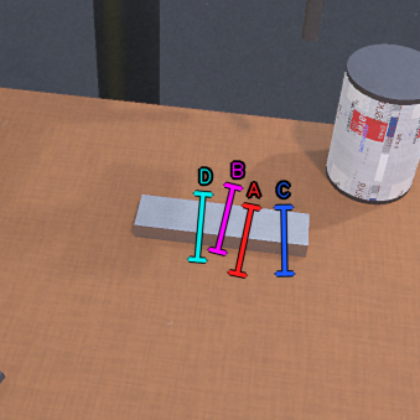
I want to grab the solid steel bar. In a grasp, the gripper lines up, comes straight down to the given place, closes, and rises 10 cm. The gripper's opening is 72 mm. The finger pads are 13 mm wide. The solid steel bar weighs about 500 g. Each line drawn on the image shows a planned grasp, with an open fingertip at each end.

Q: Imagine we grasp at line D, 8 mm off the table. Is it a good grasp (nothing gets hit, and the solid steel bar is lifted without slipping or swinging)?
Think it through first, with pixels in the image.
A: Open fingertips: (197, 259) and (203, 193)
Way in: clear.
The fingers overlap it by 6 mm from their tips.
Width at the pads: 34 mm
Once gripped, the pads press on it head-on.
Weight: about 500 g
Center of mass: (222, 225), 18 mm horizontally from the middle of where it's gripped
The pads can hold that.
Answer: Yes
